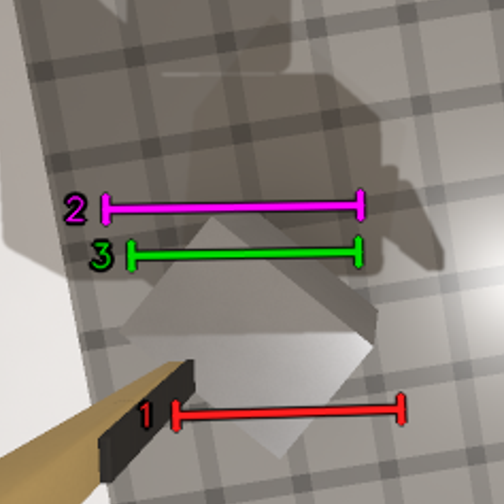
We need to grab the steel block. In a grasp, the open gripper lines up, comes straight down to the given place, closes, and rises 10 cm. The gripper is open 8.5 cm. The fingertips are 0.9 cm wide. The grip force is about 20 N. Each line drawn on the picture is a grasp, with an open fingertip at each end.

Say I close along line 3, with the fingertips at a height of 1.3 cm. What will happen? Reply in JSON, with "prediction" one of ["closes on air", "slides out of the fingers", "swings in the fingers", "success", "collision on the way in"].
{"prediction": "slides out of the fingers"}
